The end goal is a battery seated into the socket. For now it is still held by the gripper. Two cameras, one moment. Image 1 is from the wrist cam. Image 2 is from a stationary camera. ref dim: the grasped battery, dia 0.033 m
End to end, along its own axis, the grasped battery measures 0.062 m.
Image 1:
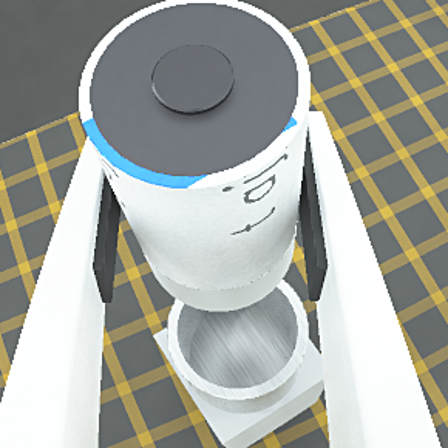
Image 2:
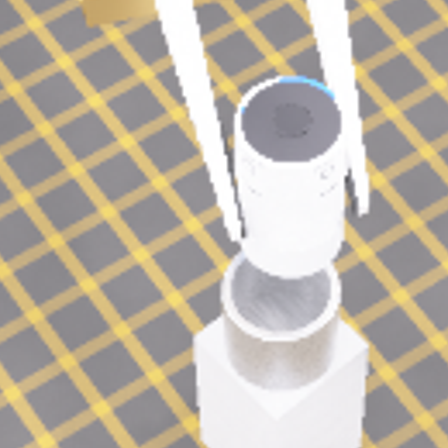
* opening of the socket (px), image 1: (237, 329)
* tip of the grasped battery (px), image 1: (220, 240)
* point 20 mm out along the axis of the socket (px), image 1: (233, 311)
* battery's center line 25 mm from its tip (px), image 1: (211, 192)
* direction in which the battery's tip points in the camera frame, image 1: [0.00, 0.50, 0.86]
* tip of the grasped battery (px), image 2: (290, 233)
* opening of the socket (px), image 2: (281, 288)
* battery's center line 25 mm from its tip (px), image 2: (291, 190)
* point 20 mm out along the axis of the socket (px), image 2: (281, 258)
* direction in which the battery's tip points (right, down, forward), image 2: [0.00, 0.48, 0.88]
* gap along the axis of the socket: 4.84 cm
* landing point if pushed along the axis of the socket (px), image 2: (290, 309)
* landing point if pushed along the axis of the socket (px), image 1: (231, 300)
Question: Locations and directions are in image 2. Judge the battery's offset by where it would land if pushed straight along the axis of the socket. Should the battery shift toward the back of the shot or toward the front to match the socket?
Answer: Toward the back
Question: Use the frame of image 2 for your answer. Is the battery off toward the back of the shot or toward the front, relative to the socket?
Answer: Toward the front
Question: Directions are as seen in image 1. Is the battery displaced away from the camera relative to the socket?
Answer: Yes
